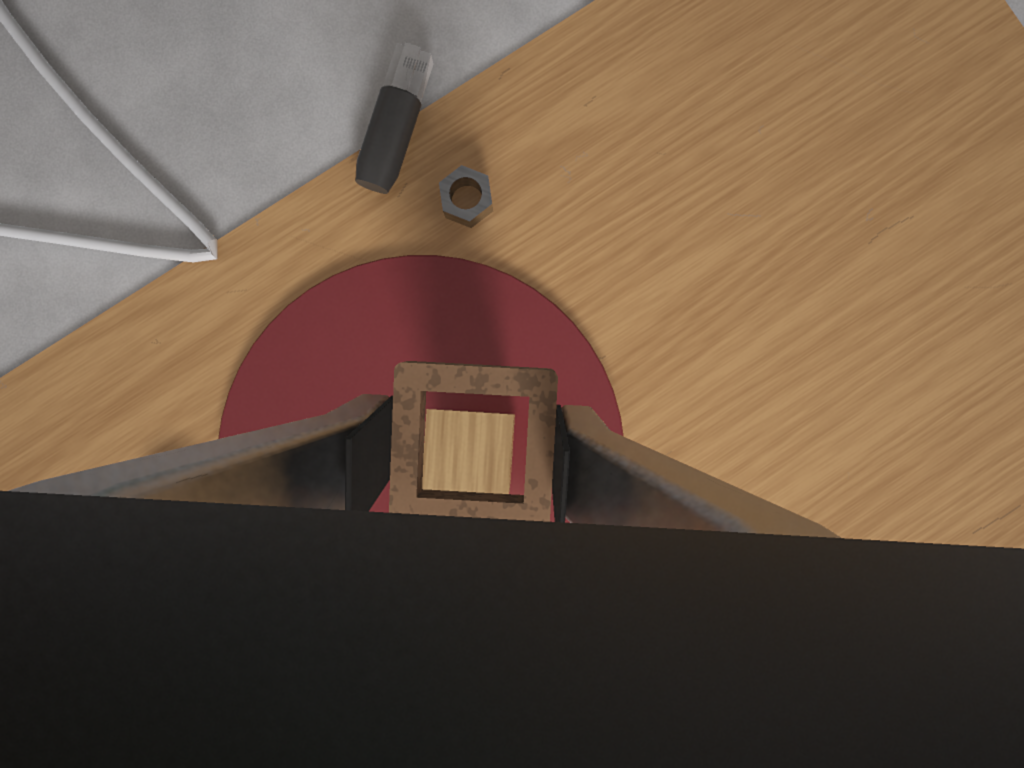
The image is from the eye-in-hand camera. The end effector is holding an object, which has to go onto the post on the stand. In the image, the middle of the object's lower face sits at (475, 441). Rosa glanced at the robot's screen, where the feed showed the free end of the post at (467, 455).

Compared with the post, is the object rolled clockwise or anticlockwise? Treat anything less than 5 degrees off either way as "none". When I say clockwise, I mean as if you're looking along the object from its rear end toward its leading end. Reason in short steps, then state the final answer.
Across its leading end, its midline runs from (398, 437) to (552, 445)
Matched to the post, that would run from (398, 436) to (552, 446)
So it's rolled about 1° anticlockwise
Answer: none

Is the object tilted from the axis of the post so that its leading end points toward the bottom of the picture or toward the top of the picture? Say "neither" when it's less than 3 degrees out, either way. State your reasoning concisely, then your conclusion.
Leading end at (475, 441)
10 mm back along its center line: (471, 450)
If it were straight, that would be at (472, 443)
The difference has a component of 6.4 px toward the bottom of the picture
At about 5.13 px/mm, that's 6.4 / 5.13 = 1.2 mm
Its rear end leans asin(1.2 / 10) = 7° that way, so its leading end points toward the top of the picture
Answer: up

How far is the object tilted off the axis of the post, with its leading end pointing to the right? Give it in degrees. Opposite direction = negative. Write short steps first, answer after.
Leading end at (475, 441)
10 mm back along its center line: (471, 450)
If it were straight, that would be at (472, 443)
The difference has a component of 1.1 px to the left
At about 5.11 px/mm, that's 1.1 / 5.11 = 0.2 mm
Its rear end leans asin(0.2 / 10) = 1° that way, so its leading end points to the right
Answer: 1

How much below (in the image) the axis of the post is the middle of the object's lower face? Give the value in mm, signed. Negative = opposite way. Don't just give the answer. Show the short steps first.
Leading end at (475, 441), post at (467, 455)
Gap along the axis ≈ 21.2 mm
Pushed straight on, it lands at (481, 438)
Its miss has a component of 17.3 px toward the top of the picture
Scale that way ≈ 4.17 px/mm
Offset = 17.3 / 4.17 = 4.1 mm
Answer: -4.1

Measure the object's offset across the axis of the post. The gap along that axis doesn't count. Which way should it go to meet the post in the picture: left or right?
Left

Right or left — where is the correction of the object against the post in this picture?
Left

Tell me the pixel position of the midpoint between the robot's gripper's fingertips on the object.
(474, 439)

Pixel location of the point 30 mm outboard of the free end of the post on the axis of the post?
(455, 464)

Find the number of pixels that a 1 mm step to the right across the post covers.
4.2

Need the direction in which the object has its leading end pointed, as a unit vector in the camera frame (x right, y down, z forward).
[0.02, -0.08, 1.00]

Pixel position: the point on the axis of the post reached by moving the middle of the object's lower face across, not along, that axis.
(459, 461)
